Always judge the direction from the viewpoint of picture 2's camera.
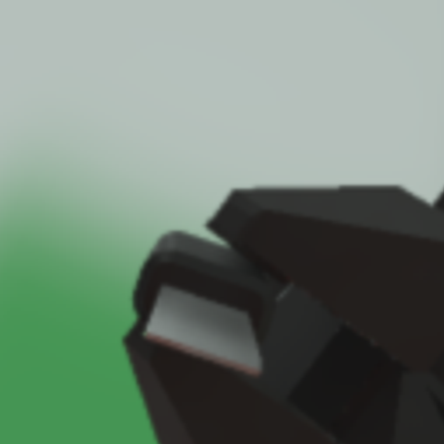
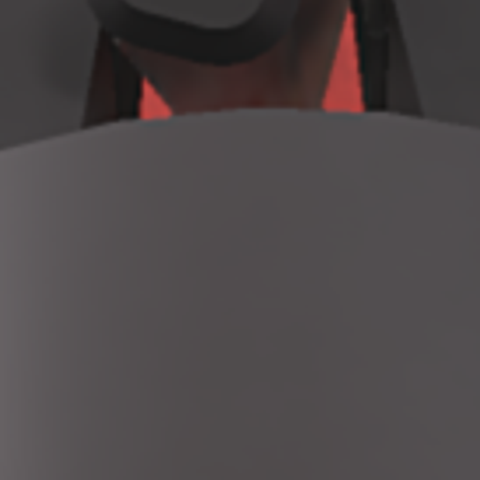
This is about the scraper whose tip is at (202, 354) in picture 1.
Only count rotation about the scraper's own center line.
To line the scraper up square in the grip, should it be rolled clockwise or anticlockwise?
Anticlockwise
